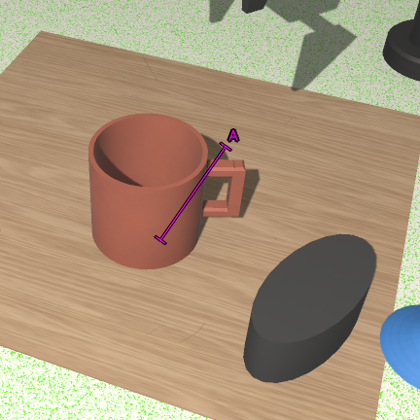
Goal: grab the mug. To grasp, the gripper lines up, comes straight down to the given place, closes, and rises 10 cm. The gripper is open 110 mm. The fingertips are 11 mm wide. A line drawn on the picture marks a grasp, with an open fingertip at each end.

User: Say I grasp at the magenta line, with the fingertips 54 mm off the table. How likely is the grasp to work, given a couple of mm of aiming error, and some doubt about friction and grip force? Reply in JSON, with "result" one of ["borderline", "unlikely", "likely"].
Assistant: {"result": "likely"}
